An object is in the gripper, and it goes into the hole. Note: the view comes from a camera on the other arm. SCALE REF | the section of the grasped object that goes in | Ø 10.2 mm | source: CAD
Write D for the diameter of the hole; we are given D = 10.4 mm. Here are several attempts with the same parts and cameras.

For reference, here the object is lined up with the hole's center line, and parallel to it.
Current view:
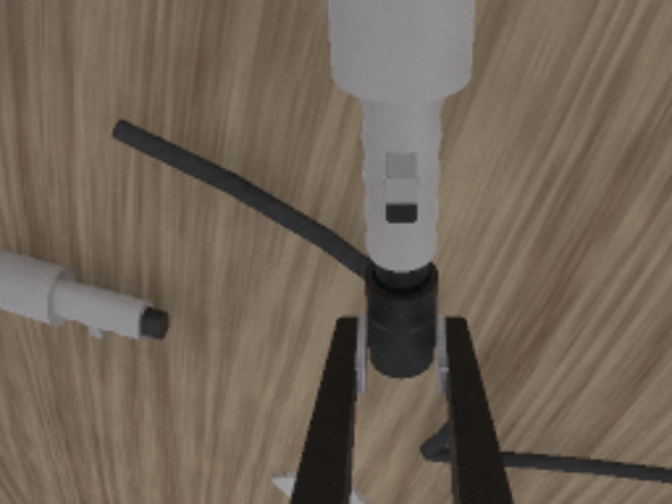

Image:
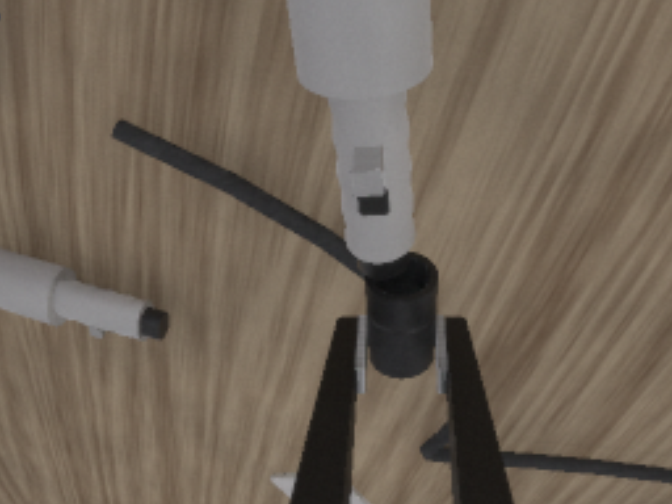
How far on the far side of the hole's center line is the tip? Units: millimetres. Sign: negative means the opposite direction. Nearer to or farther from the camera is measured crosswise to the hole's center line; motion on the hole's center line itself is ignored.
3.2

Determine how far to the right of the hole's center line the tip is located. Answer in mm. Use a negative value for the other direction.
-3.5

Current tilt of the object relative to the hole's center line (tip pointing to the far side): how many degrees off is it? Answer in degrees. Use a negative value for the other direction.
0.1

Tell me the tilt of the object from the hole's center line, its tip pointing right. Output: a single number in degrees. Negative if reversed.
3.2
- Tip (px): x=383, y=262

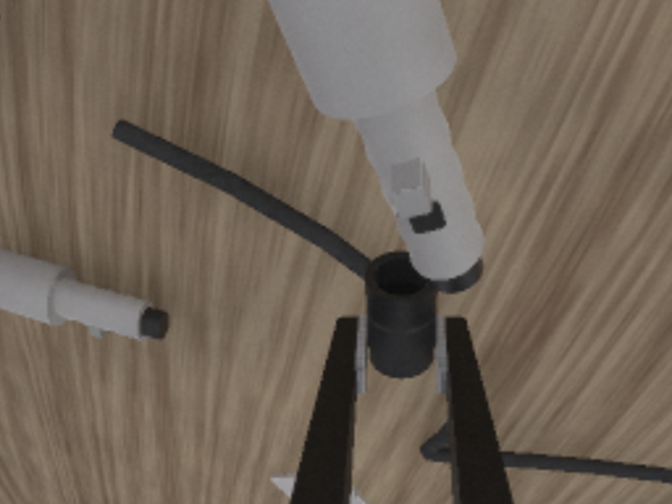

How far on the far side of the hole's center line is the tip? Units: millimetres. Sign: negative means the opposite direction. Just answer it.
-5.7

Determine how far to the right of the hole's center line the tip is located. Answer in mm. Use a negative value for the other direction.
10.1

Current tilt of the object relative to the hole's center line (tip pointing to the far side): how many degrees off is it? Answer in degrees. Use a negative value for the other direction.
2.9

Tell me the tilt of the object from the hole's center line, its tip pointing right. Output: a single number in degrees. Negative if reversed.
17.2
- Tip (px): x=456, y=273

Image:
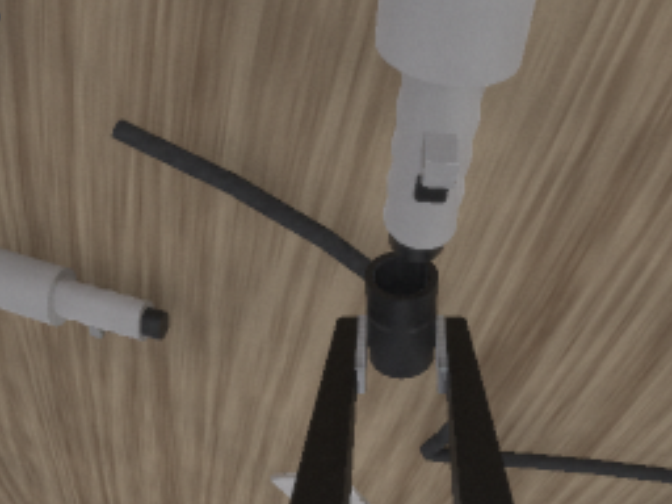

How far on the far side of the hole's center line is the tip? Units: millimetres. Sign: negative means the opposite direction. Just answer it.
0.2

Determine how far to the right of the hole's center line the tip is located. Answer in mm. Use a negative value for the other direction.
2.6

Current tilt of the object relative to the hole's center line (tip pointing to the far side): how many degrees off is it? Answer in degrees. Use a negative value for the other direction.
5.9

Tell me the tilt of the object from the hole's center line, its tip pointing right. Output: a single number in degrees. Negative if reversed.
-6.0
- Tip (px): x=415, y=243

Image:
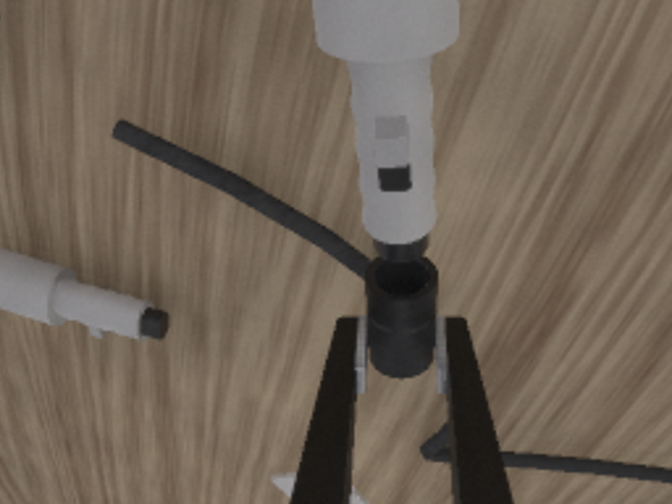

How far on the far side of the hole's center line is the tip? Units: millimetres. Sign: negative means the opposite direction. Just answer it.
0.0

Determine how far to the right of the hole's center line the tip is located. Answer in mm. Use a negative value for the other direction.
-0.1

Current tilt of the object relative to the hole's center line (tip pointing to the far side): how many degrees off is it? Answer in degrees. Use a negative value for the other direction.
-0.9

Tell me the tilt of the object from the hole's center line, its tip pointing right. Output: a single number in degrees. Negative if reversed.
2.8
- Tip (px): x=401, y=245

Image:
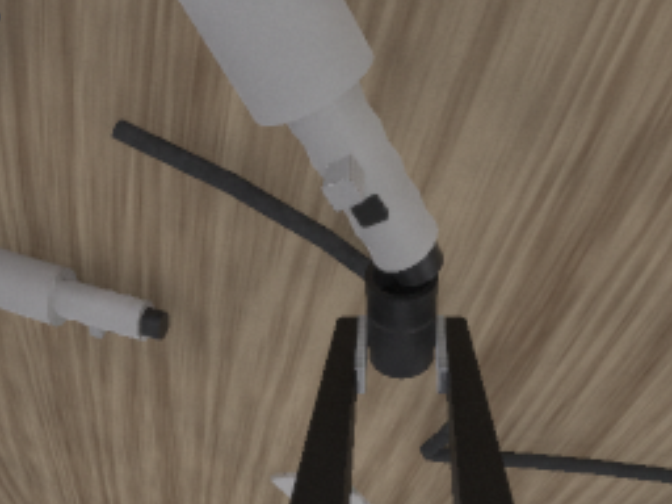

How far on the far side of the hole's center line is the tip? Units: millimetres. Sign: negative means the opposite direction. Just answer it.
-0.3

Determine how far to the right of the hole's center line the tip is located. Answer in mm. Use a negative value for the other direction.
3.5

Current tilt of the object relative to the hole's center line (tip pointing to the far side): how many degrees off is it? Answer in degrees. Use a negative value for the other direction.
-1.7

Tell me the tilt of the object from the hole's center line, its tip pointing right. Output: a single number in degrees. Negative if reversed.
25.1
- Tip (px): x=420, y=267

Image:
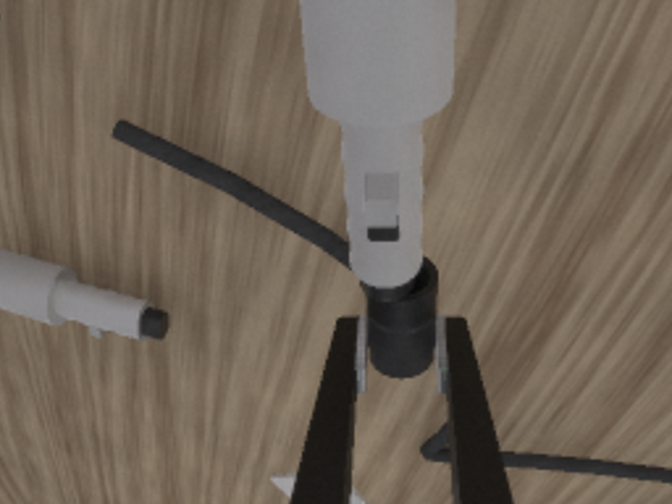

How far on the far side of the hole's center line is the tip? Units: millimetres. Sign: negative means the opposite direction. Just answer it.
-3.0

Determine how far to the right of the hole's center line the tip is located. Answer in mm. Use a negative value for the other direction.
-2.8

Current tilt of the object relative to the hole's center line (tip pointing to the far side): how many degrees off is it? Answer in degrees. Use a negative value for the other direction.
2.7

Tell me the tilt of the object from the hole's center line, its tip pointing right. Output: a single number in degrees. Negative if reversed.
0.6
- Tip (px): x=386, y=282
